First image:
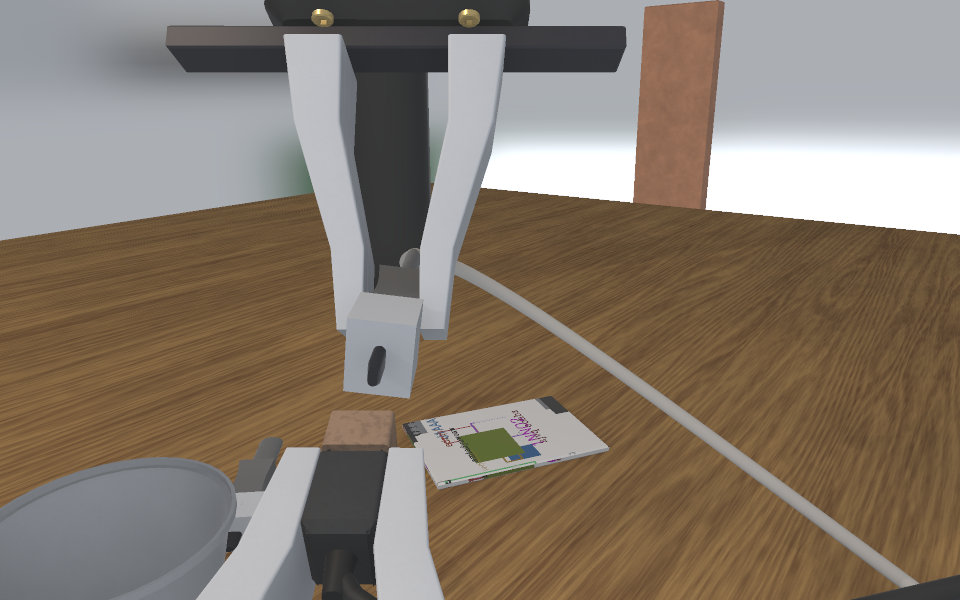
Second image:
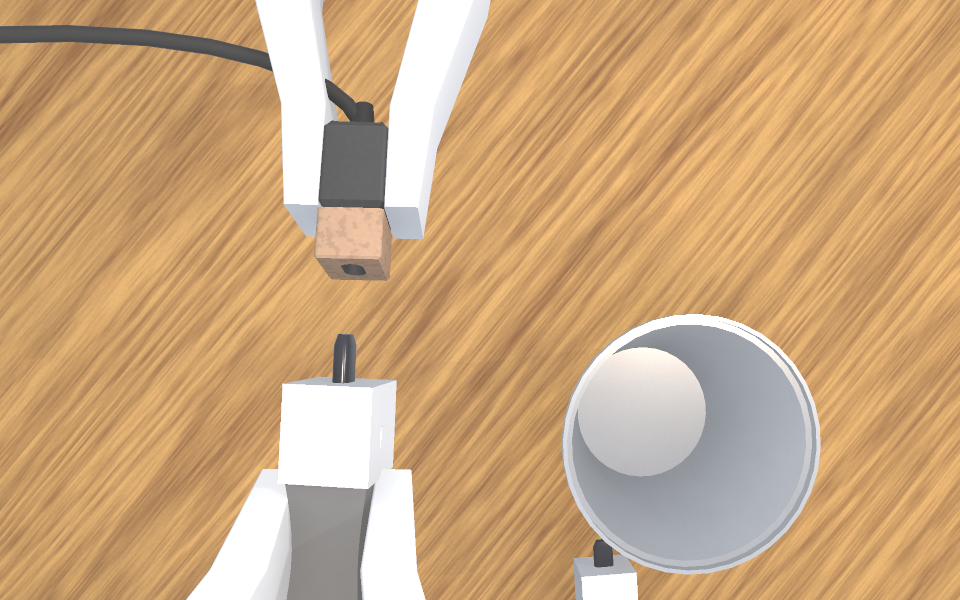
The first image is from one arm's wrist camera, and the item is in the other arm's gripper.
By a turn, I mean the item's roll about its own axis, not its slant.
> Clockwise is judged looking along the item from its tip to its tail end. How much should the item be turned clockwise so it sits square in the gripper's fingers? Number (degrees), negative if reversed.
-7
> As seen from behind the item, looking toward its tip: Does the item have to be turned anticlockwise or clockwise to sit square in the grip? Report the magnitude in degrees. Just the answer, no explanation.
clockwise, 7 deg
